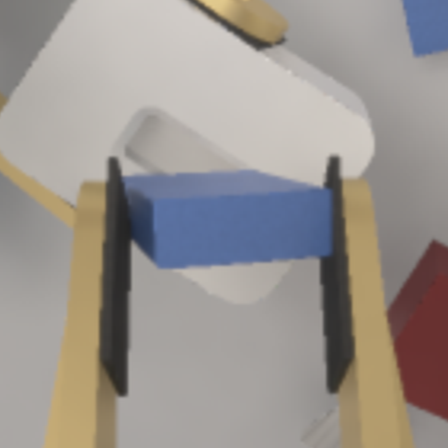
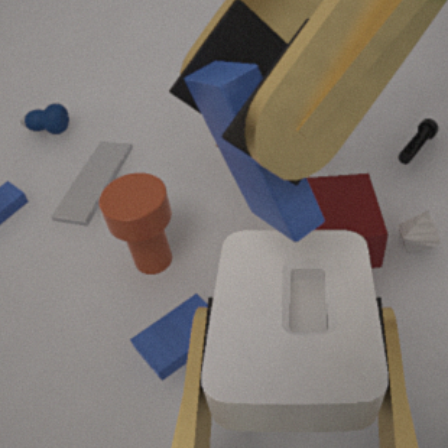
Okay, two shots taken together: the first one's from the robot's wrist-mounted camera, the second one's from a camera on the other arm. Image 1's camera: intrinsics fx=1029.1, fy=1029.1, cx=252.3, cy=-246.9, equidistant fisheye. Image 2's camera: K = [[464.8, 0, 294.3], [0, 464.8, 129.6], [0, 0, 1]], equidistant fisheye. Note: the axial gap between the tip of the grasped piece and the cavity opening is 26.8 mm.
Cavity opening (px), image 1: (187, 171)
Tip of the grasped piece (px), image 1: (187, 200)
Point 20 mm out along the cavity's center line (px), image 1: (176, 213)
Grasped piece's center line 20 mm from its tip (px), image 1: (218, 215)
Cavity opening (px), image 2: (308, 293)
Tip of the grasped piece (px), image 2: (285, 216)
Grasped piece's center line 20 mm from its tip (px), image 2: (248, 138)
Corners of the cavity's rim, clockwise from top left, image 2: (290, 263), (325, 263), (329, 327), (289, 327)
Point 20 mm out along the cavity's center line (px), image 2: (310, 237)
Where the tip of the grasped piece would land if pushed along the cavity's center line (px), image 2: (287, 296)
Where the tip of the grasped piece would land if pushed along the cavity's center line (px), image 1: (202, 144)
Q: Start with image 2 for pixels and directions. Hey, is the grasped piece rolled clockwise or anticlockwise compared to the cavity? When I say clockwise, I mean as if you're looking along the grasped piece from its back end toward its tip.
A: Anticlockwise
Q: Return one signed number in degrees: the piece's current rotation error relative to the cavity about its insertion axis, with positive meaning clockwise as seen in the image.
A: -35
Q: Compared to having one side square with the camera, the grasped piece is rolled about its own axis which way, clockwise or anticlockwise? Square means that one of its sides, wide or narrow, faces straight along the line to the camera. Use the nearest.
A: Anticlockwise
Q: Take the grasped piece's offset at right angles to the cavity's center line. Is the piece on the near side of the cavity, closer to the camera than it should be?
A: Yes
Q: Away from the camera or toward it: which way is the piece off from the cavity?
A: toward
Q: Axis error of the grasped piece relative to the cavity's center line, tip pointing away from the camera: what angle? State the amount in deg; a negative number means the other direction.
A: -5
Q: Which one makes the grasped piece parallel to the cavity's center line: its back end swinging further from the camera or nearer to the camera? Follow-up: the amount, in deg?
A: 5° nearer
